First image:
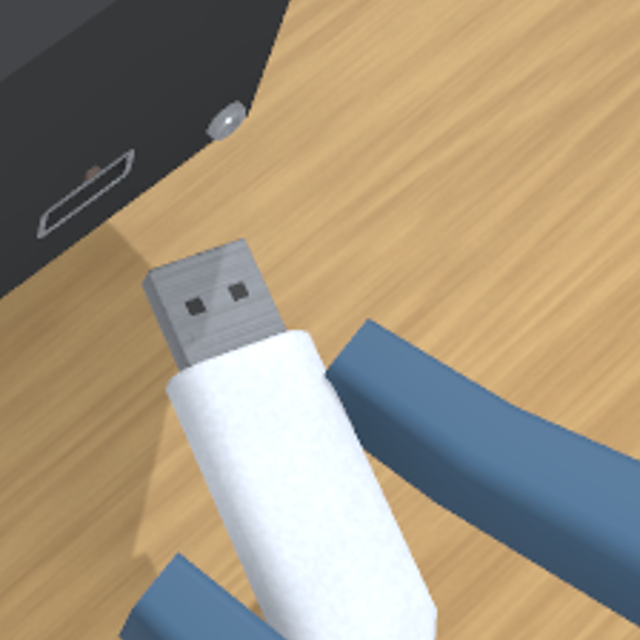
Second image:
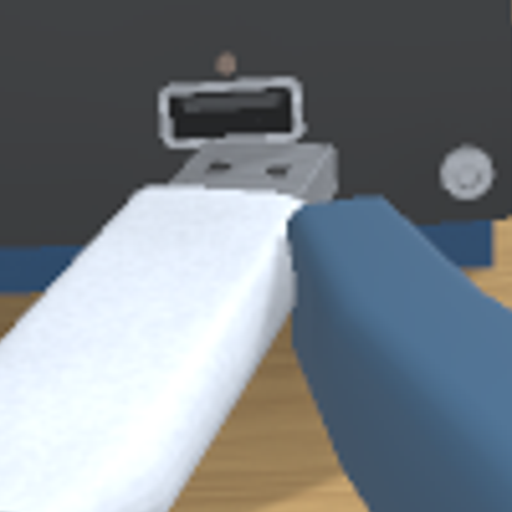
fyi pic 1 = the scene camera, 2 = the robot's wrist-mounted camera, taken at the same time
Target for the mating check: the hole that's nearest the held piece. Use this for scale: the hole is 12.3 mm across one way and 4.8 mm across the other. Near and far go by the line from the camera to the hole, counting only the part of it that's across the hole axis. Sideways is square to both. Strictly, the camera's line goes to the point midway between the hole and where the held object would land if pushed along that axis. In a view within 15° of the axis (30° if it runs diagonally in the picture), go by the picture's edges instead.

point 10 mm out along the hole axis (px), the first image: [144, 255]
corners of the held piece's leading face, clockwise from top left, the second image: [206, 137], [334, 144], [338, 190], [212, 182]
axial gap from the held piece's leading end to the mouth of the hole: 13 mm
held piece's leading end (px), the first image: [192, 260]
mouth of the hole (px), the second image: [231, 113]
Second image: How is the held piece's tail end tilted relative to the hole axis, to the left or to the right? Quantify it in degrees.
16.1° left
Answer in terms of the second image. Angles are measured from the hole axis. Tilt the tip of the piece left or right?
Left
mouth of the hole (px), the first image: [86, 193]
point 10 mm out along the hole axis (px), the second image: [225, 145]
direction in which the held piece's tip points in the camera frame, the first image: [-0.35, -0.89, 0.29]
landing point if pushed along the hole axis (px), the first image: [113, 176]
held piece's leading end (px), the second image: [271, 163]
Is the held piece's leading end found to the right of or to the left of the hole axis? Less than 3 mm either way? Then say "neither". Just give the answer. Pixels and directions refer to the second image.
right
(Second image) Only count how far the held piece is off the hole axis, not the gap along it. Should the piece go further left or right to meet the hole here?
left
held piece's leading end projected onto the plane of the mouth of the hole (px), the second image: [274, 119]
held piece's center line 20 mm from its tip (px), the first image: [264, 422]
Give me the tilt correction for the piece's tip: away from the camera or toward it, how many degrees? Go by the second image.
Away from the camera, 9.9°
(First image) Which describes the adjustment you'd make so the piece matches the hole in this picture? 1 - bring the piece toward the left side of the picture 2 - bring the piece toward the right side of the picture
1
